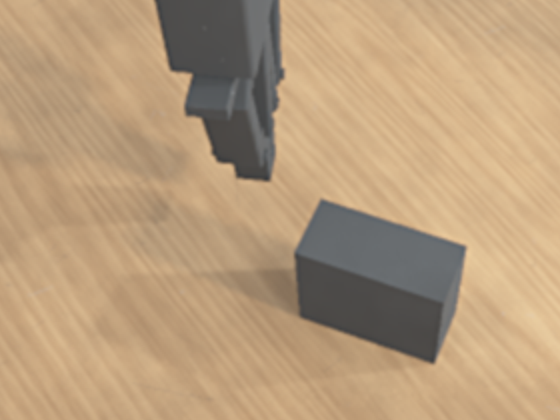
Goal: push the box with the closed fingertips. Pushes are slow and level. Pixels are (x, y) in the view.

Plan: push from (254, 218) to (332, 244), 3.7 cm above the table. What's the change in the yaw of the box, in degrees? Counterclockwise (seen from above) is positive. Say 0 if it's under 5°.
0
